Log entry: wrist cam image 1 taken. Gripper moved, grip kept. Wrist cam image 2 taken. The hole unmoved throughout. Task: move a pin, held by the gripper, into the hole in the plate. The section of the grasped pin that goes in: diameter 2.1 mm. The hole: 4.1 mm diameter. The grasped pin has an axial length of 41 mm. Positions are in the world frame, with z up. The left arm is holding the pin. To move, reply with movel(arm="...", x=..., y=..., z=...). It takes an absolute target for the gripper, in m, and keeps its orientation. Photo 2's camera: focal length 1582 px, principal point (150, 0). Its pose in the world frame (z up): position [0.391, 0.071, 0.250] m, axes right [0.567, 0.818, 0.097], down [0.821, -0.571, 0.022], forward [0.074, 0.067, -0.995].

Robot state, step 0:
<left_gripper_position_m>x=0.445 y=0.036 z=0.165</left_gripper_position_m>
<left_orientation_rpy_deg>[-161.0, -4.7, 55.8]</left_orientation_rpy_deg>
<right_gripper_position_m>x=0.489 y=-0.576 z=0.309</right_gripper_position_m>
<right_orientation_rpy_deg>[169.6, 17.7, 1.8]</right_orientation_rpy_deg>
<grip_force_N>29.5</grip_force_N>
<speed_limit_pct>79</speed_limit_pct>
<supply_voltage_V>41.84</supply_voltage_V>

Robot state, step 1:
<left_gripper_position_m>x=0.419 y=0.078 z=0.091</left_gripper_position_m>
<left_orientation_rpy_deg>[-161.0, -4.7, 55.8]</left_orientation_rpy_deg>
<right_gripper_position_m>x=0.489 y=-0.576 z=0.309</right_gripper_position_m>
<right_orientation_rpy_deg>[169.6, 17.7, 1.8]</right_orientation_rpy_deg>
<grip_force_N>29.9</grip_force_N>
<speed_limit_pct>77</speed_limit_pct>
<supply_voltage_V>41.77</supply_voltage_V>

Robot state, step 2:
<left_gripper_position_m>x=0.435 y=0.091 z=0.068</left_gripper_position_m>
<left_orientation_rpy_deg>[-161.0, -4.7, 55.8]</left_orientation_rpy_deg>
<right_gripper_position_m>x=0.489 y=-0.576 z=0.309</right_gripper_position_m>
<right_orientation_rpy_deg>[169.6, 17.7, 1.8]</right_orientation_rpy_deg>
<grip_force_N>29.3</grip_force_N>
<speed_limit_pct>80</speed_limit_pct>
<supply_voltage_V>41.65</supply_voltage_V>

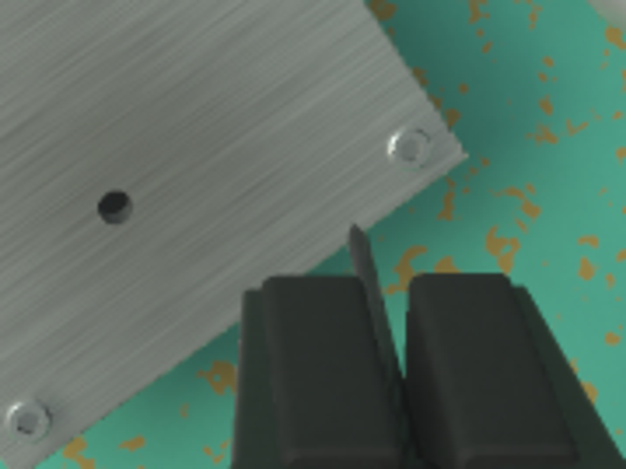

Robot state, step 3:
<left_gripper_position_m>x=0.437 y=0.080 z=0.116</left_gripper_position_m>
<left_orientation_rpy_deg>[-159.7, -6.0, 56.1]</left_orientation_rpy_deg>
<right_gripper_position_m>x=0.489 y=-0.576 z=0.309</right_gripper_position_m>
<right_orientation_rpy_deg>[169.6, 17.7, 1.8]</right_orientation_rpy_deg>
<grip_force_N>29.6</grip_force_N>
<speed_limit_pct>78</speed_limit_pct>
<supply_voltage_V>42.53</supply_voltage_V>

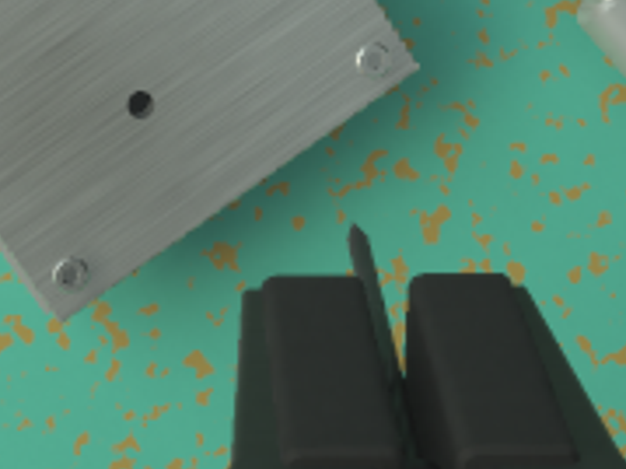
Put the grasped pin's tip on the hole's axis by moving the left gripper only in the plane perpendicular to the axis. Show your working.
Now at x=0.437 y=0.080 z=0.116
Move by x=-0.007 y=-0.009 z=0.001
x: 0.437 - 0.007 = 0.430
y: 0.080 - 0.009 = 0.071
z: 0.116 + 0.001 = 0.117
Answer: movel(arm="left", x=0.430, y=0.071, z=0.117)
